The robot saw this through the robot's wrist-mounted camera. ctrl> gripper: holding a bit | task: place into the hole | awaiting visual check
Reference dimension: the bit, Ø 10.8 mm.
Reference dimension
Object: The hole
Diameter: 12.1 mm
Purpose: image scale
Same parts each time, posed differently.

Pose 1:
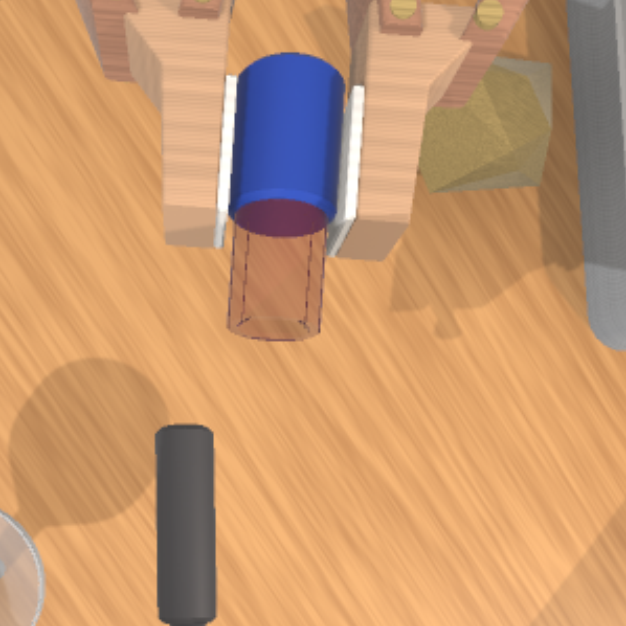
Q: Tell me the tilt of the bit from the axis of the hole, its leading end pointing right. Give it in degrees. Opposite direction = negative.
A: -5

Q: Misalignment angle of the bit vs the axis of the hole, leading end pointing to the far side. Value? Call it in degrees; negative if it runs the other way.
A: 3

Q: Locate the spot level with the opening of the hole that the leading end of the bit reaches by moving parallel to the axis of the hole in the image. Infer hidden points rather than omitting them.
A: (192, 319)

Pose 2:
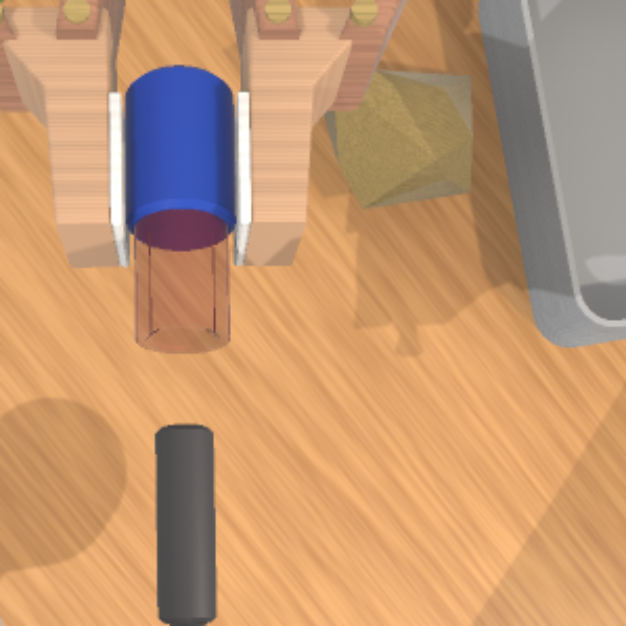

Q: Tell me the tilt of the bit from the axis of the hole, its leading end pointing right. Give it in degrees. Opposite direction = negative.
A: 0

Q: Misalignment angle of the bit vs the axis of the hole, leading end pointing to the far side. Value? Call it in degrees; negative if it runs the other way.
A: 0

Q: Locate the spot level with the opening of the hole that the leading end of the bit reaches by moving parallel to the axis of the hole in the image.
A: (183, 340)

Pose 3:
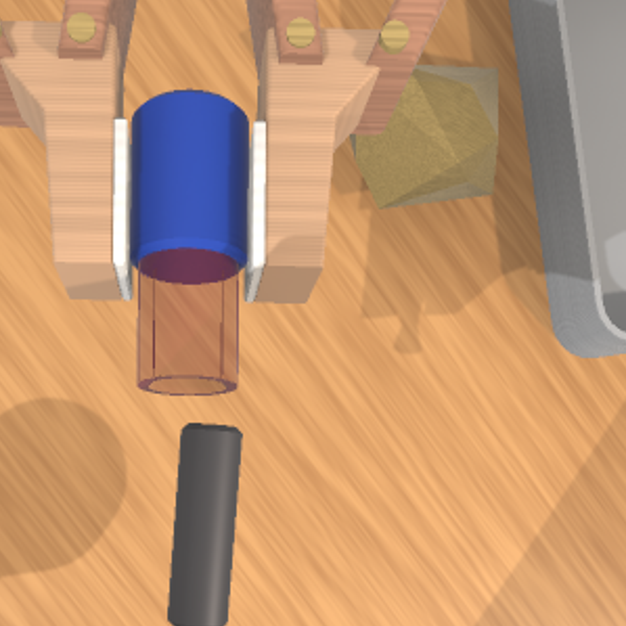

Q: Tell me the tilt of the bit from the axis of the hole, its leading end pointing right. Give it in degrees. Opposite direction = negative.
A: 4

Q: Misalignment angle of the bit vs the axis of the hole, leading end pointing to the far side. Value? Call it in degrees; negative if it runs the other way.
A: -6

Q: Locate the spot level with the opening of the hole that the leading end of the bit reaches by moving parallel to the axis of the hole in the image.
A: (212, 387)

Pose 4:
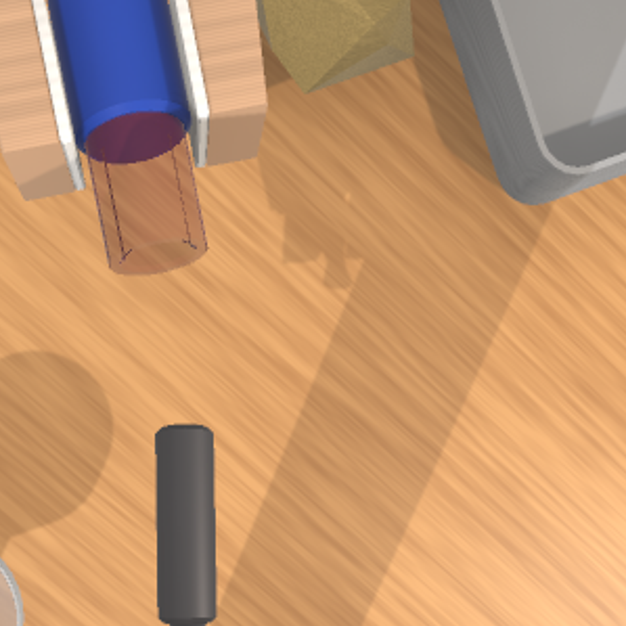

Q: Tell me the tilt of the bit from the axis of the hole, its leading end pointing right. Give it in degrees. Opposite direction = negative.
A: 10

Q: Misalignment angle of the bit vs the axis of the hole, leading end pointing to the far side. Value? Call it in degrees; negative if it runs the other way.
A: 5

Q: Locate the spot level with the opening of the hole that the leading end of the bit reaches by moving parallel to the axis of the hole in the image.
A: (153, 271)

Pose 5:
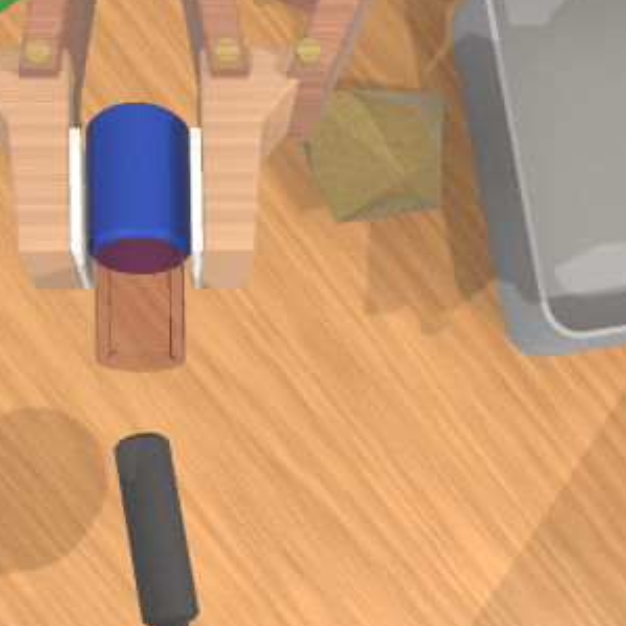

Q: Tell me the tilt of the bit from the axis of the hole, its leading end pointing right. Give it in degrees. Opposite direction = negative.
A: -9

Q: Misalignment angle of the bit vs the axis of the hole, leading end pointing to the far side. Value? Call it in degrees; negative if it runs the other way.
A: 7

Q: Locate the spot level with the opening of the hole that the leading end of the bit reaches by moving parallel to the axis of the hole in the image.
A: (139, 357)

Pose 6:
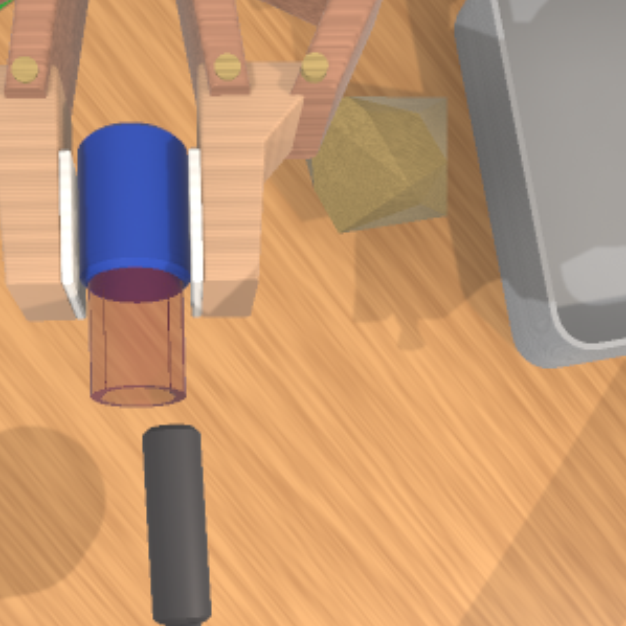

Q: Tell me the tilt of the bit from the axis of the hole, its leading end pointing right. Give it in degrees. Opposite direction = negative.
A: -2

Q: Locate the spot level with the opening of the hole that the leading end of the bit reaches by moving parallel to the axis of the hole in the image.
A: (170, 396)

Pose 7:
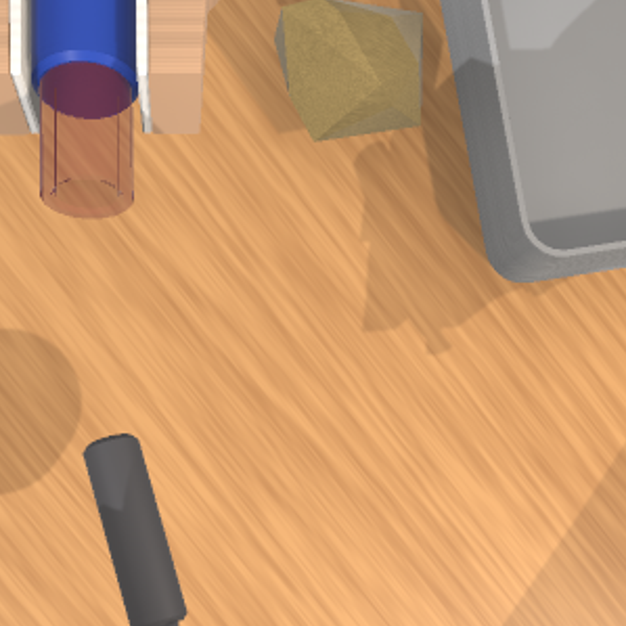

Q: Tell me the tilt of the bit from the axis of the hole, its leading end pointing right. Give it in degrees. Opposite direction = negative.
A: -15

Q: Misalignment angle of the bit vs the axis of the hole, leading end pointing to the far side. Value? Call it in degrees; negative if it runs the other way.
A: 4

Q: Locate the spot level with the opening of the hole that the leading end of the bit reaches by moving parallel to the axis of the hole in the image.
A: (106, 197)

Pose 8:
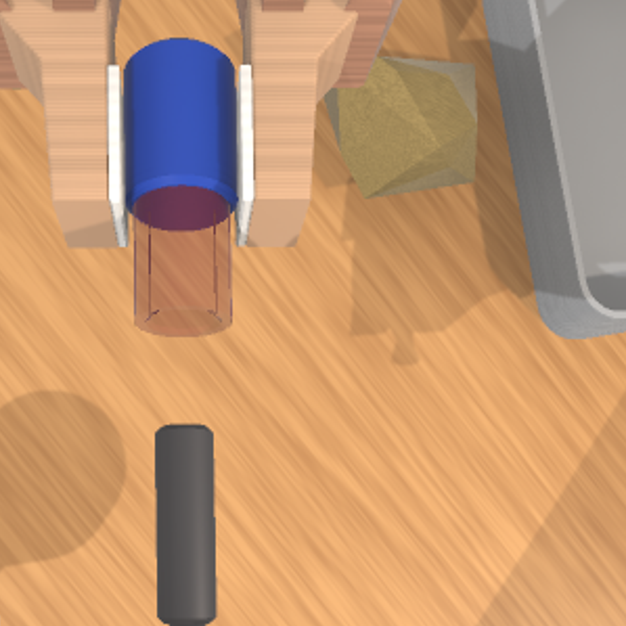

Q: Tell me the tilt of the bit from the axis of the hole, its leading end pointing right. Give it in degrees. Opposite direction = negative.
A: 0

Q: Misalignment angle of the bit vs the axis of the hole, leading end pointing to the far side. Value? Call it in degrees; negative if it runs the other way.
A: -1

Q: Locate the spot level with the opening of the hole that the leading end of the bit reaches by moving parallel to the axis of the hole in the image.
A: (182, 328)
